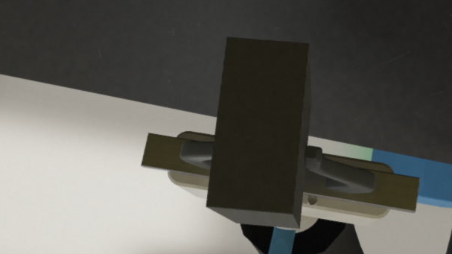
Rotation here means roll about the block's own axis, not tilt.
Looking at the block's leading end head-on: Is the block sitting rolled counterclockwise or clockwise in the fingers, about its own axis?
counterclockwise

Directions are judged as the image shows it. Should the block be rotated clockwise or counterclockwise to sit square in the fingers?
clockwise

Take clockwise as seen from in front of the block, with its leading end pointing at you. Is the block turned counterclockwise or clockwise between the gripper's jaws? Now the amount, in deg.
counterclockwise, 5°

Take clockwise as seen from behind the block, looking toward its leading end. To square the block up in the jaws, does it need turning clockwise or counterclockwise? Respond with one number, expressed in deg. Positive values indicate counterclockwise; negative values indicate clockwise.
5
